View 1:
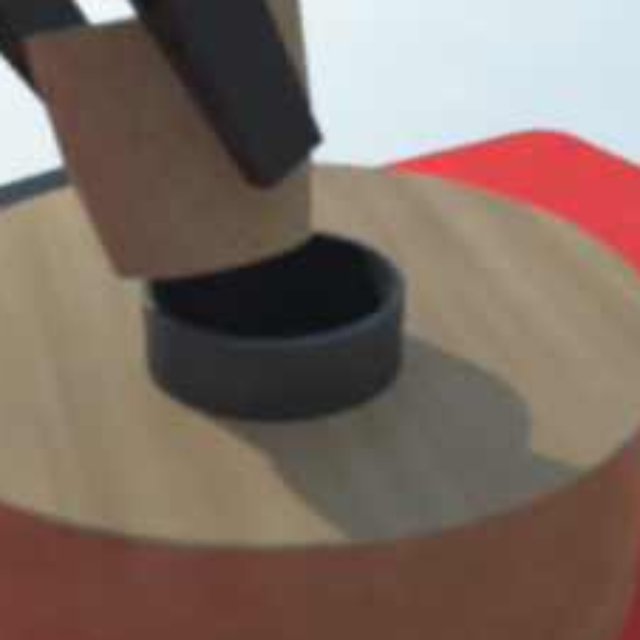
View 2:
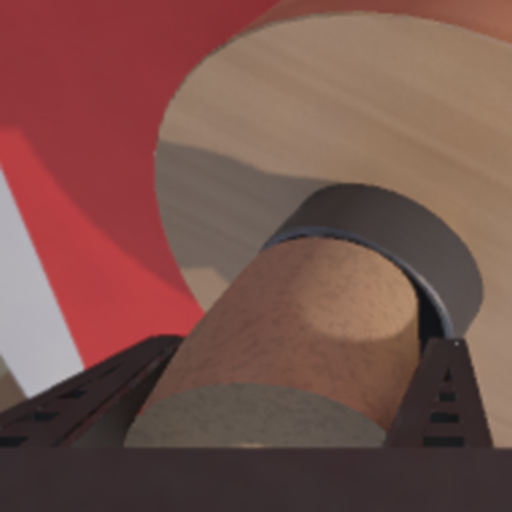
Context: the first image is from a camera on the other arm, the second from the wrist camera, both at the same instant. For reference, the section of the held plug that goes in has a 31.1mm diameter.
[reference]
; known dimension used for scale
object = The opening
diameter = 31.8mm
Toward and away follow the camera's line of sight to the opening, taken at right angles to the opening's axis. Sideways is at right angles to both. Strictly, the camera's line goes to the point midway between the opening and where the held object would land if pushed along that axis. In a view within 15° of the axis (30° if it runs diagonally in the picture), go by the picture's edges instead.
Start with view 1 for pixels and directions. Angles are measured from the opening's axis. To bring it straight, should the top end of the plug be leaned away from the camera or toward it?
Lean it 14 degrees toward the camera.
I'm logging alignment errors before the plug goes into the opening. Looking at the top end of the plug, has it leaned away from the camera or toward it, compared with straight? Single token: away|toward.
away
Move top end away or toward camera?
toward
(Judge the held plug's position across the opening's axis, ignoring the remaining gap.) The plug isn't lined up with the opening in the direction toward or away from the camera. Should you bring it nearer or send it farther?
Farther
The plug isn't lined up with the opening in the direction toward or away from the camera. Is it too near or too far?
Too near
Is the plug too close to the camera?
Yes.
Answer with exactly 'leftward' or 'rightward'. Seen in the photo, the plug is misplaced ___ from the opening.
leftward
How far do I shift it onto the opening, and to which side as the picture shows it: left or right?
7.7 mm to the right
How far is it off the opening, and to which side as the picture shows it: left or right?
7.7 mm to the left
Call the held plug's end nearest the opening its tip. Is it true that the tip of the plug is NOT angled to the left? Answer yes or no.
yes
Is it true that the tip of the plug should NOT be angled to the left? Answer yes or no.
no
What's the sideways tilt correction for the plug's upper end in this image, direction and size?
Right, 10°
